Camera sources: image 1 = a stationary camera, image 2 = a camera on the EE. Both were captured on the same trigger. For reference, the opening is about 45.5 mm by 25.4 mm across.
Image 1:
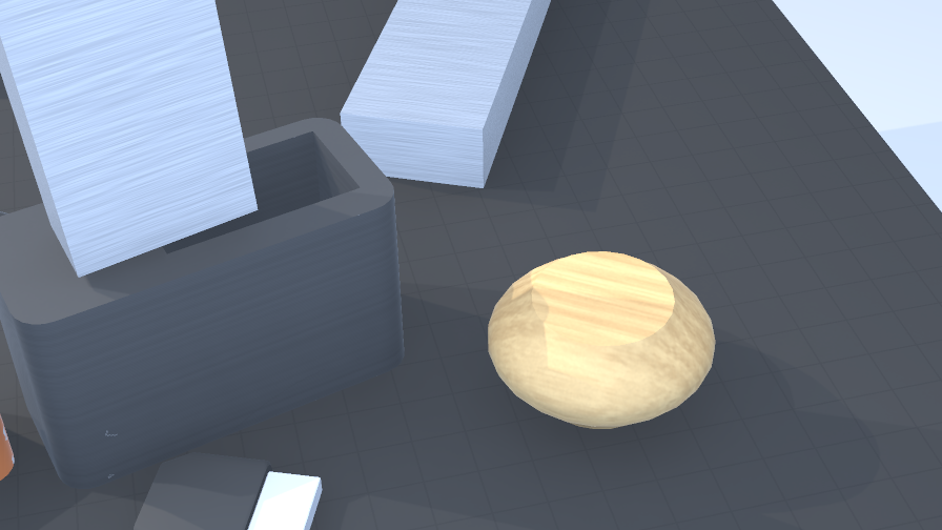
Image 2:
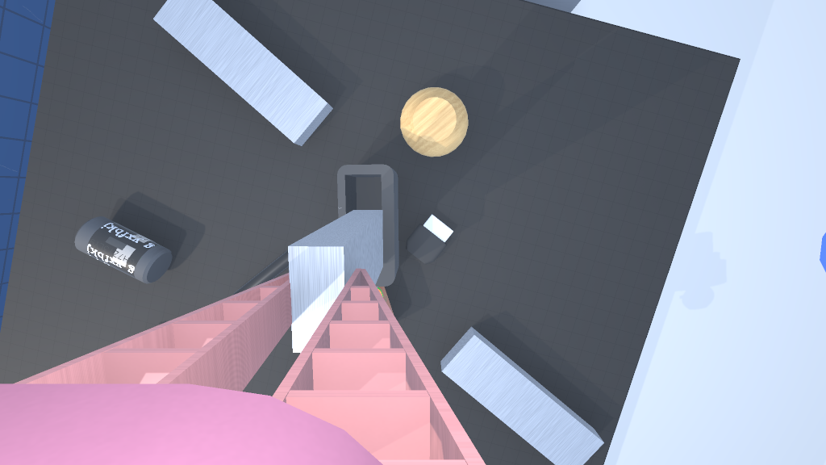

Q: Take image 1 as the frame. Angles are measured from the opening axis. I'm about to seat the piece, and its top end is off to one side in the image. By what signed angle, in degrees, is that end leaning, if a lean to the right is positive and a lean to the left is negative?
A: -3°
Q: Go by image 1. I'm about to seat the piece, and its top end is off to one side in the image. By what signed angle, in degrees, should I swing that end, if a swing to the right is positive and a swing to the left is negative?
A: 3°
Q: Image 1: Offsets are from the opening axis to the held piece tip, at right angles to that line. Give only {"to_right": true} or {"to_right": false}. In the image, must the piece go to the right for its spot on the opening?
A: {"to_right": true}
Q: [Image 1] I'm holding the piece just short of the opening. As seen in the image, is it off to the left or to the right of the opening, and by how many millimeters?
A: To the left, 20.0 mm
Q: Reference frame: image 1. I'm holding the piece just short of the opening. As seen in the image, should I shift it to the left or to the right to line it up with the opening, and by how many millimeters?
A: To the right, 20.0 mm
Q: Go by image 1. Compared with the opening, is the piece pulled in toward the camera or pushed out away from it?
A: Pulled in
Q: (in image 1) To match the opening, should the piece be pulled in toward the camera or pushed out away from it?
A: Pushed out
